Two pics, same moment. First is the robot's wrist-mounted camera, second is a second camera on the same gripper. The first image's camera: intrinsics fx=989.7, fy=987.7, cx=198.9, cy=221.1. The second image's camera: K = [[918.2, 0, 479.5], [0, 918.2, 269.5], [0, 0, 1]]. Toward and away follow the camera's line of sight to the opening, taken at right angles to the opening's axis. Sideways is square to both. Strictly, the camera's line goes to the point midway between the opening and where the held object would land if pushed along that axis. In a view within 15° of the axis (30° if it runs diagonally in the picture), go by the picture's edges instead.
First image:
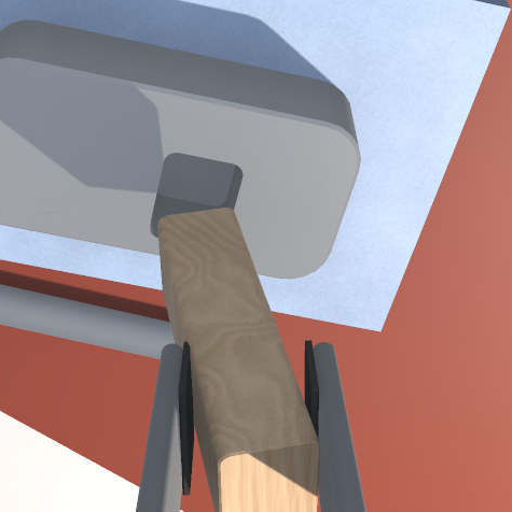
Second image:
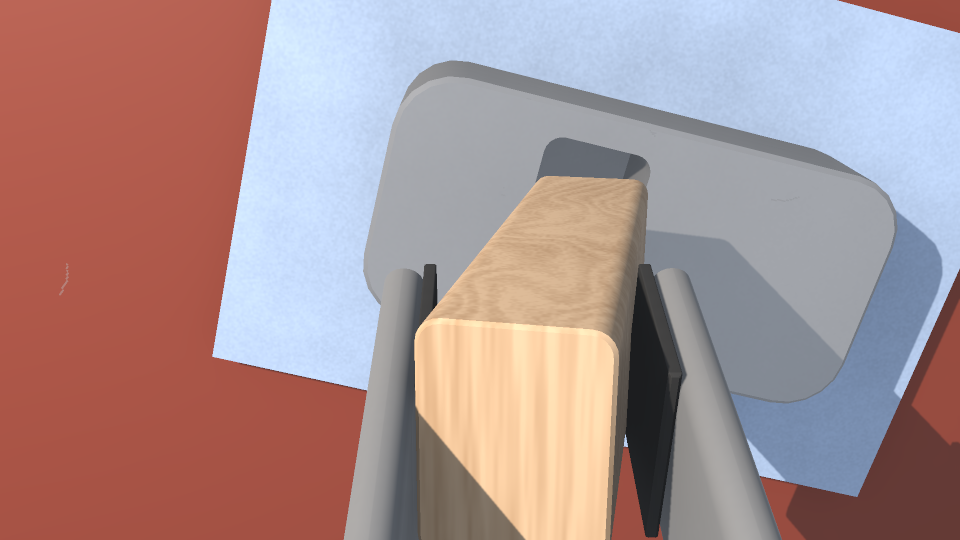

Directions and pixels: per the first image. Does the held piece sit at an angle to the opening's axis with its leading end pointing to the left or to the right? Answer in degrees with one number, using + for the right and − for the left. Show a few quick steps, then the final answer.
Leading end at (197, 252)
50 mm back along its center line: (249, 426)
If it were straight, that would be at (186, 419)
The difference has a component of 64.0 px to the right
At about 5.83 px/mm, that's 64.0 / 5.83 = 11.0 mm
Its tail end leans asin(11.0 / 50) = 13° that way, so its leading end points to the left
=> -13
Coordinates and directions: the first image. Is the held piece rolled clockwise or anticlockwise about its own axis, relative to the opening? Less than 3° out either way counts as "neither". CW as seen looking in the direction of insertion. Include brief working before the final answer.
Across its leading end, its midline runs from (159, 257) to (235, 246)
Matched to the opening, that would run from (160, 250) to (234, 254)
So it's rolled about 14° anticlockwise
=> anticlockwise
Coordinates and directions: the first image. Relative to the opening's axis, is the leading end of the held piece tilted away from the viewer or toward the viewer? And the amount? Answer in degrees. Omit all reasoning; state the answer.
2° toward
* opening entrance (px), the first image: (195, 202)
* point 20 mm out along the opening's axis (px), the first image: (191, 251)
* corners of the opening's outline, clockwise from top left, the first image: (166, 150), (245, 166), (222, 250), (147, 236)
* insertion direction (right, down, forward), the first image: [0.04, -0.55, 0.84]
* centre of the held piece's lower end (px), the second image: (588, 250)
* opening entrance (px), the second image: (582, 214)
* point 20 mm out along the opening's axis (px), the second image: (597, 251)
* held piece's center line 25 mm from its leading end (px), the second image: (568, 302)
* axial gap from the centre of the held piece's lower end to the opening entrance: 20.0 mm
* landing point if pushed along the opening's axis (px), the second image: (574, 213)
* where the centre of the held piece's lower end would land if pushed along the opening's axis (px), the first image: (201, 202)
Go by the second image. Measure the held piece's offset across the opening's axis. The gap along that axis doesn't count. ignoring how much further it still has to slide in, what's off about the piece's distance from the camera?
it's too close
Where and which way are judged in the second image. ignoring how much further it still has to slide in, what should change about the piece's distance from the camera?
make it farther
